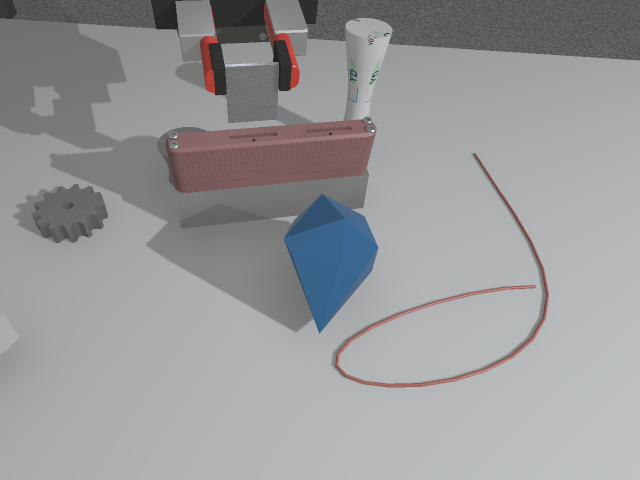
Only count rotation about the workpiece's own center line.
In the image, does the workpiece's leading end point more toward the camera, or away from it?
Away
